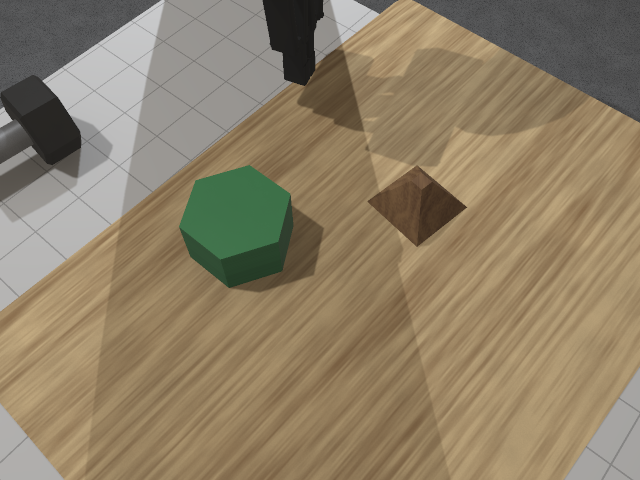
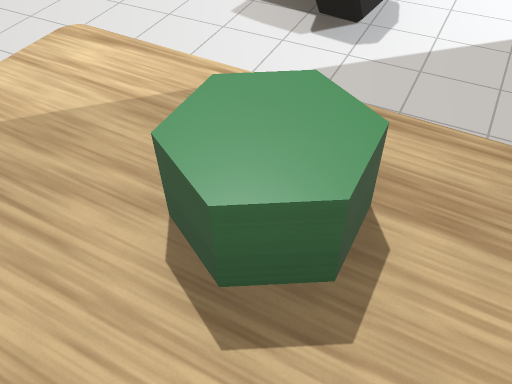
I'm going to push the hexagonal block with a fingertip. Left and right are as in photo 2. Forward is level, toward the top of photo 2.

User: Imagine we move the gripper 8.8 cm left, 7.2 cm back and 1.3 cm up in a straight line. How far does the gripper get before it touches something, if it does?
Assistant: All the way
